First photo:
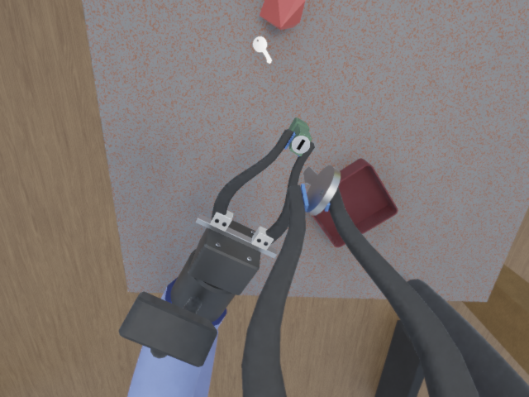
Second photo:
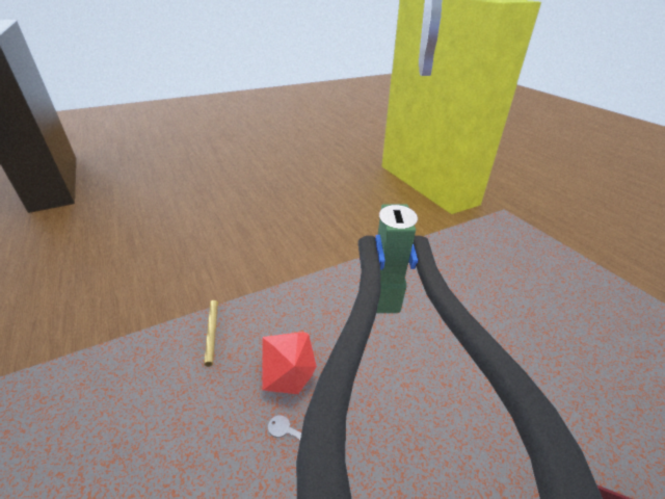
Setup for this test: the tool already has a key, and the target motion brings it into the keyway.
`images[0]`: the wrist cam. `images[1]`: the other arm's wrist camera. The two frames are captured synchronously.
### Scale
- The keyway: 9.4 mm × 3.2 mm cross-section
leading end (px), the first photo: (306, 172)
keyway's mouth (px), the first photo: (300, 144)
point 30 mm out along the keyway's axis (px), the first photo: (304, 157)
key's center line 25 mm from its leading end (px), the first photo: (314, 181)
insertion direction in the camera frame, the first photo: [0.02, -0.46, 0.89]
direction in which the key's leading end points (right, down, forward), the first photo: [-0.04, -0.30, 0.95]
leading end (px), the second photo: (425, 75)
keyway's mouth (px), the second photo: (398, 216)
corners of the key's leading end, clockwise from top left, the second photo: (419, 74), (428, 74), (430, 75), (421, 75)
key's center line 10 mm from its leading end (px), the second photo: (429, 35)
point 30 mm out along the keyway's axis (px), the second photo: (410, 146)
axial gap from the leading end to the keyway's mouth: 54.0 mm
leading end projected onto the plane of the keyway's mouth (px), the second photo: (398, 220)
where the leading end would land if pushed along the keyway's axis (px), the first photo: (299, 147)
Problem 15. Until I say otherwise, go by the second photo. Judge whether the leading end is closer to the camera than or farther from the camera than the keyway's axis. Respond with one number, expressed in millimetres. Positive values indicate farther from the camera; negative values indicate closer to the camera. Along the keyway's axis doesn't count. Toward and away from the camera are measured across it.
-2.4
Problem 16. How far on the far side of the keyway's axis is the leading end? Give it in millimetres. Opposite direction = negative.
-2.4
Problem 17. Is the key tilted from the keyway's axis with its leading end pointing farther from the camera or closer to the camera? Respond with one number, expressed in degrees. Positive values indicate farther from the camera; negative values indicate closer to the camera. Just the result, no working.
-10
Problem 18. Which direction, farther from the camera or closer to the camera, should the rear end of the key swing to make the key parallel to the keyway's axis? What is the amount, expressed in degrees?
10° closer
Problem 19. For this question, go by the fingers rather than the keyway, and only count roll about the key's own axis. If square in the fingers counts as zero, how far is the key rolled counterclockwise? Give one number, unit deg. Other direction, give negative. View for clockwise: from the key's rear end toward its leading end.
-30
